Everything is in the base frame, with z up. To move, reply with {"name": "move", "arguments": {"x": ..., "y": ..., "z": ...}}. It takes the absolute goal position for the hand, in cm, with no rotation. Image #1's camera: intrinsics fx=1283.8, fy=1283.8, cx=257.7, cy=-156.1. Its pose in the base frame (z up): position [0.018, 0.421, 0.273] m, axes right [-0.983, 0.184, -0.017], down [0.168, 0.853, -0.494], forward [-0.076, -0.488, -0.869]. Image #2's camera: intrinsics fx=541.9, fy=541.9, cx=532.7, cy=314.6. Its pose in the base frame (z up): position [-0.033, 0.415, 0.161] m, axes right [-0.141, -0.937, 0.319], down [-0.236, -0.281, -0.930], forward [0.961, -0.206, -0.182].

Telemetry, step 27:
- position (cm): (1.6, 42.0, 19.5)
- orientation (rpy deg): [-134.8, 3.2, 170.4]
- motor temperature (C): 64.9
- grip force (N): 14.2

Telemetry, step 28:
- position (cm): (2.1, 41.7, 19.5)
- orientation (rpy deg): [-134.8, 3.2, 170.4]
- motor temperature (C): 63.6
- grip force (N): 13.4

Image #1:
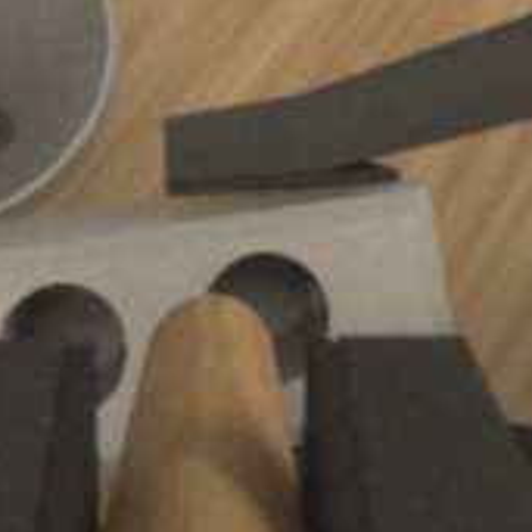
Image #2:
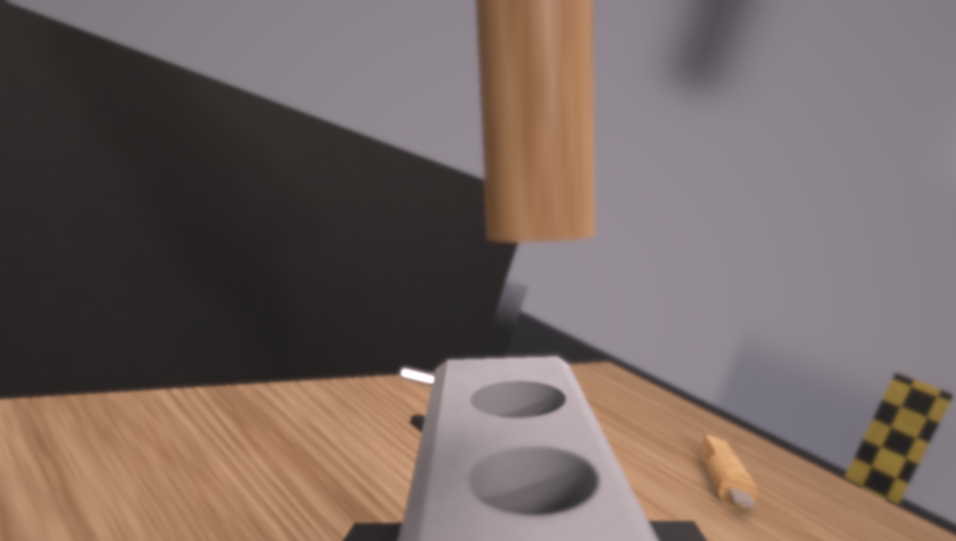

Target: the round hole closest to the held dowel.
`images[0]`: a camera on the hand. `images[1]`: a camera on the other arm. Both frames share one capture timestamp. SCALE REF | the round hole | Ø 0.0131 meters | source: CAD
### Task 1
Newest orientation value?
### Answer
[-134.8, 3.2, 170.4]
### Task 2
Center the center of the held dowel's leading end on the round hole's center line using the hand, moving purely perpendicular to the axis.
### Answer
{"name": "move", "arguments": {"x": 1.5, "y": 41.8, "z": 19.5}}
